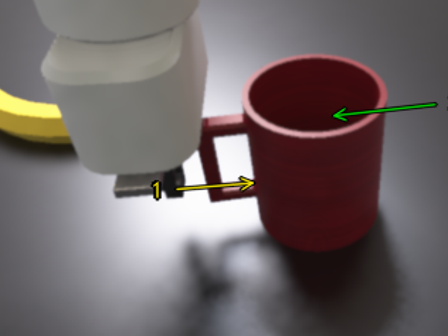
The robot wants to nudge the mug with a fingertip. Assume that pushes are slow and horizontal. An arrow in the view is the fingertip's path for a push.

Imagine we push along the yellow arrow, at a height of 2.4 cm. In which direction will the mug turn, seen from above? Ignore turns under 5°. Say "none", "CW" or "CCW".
none
